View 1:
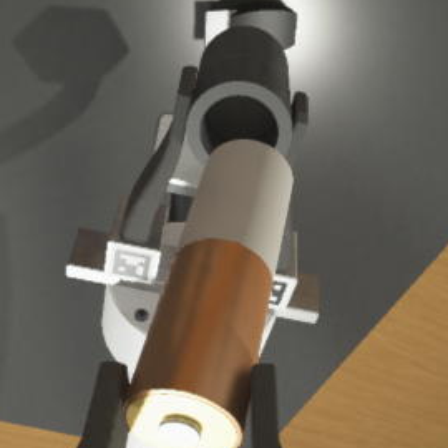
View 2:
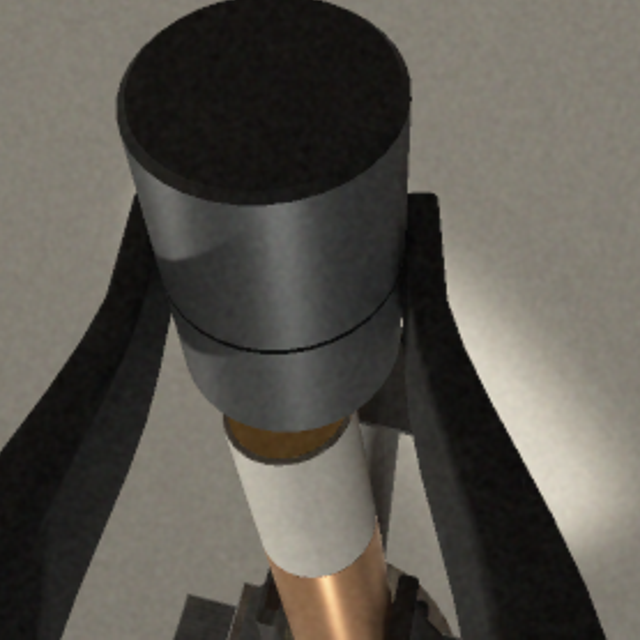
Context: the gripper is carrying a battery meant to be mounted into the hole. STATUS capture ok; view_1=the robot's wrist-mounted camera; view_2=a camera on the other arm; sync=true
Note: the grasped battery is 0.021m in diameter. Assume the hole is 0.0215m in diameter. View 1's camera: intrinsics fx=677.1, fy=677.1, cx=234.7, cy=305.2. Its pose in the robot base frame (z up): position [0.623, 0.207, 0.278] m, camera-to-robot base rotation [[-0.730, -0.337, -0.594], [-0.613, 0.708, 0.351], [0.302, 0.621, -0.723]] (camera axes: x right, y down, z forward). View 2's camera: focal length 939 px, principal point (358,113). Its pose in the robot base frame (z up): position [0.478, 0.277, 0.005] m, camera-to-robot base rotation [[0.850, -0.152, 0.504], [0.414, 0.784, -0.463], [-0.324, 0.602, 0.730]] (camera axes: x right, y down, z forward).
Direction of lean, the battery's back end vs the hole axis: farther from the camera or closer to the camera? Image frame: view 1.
Farther
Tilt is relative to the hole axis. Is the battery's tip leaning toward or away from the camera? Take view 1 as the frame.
It's leaning toward the camera.
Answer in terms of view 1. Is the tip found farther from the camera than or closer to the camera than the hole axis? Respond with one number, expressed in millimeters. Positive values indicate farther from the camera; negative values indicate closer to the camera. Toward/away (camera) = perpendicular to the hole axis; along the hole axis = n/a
-3
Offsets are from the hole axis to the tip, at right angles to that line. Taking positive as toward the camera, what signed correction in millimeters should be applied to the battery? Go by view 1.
-3 mm
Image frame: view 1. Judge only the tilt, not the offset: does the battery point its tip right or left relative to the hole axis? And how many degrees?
Right, 7°
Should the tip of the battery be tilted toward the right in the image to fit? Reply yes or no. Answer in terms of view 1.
no
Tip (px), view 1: (248,176)
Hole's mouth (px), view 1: (239,133)
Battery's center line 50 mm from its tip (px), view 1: (205,337)
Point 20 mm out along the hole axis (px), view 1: (236,169)
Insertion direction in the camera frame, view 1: [0.04, -0.64, 0.77]
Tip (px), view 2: (288,403)
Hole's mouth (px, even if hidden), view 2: (292,327)
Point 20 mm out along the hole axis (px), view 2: (300,398)
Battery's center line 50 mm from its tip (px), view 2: (329,564)
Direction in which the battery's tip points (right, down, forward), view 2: [-0.11, -0.79, -0.60]
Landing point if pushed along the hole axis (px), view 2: (274,306)
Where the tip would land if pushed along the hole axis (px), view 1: (251,124)
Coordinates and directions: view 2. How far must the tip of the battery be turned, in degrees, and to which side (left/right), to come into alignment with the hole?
4 degrees, right
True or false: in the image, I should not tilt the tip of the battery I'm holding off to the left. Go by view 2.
True
